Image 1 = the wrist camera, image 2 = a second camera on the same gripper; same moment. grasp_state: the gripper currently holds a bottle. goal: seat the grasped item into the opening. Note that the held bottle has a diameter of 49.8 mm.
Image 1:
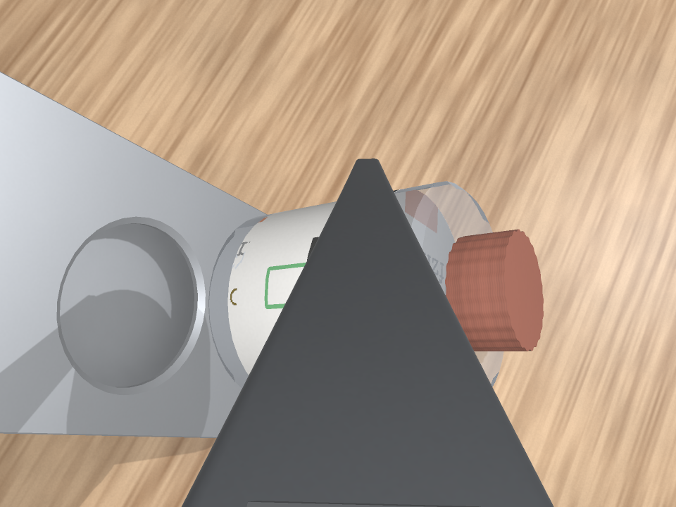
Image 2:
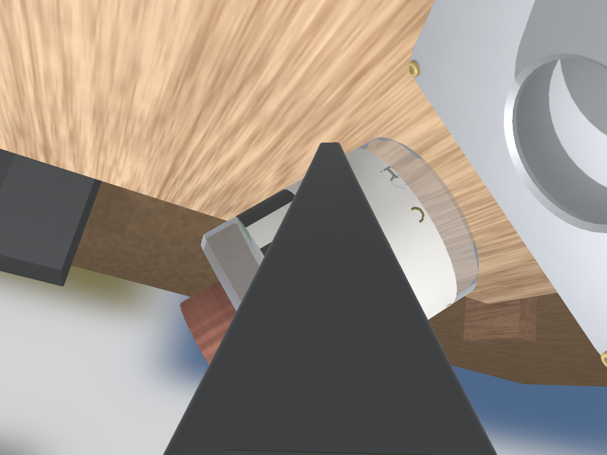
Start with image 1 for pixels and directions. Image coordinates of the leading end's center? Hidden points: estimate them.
(272, 306)

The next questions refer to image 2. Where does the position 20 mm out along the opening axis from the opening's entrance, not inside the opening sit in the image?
(519, 173)

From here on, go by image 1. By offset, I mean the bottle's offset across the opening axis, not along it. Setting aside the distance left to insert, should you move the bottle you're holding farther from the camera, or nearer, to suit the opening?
Nearer

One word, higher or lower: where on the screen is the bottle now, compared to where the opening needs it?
higher

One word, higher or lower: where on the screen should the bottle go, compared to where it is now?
lower

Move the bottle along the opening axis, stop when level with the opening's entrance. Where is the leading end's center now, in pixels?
(149, 298)

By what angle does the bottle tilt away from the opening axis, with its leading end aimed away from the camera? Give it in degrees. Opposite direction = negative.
3

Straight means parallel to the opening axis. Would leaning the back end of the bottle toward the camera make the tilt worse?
Yes

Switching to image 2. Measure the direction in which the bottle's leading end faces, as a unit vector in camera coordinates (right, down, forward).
[0.85, -0.50, 0.16]

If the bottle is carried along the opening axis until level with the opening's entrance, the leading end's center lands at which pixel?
(561, 144)

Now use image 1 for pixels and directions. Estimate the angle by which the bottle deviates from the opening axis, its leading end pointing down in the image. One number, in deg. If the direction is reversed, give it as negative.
6

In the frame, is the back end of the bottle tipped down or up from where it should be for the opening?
up

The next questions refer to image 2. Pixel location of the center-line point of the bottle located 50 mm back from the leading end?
(268, 306)

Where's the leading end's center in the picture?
(422, 213)

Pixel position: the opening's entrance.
(572, 147)

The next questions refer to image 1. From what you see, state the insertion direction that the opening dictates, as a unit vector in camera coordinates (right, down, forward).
[-0.84, 0.01, 0.54]

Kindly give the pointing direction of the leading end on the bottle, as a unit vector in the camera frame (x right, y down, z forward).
[-0.81, 0.11, 0.57]

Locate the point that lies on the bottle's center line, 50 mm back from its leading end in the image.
(439, 295)

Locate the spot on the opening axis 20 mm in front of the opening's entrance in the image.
(184, 308)

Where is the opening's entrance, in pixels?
(140, 304)
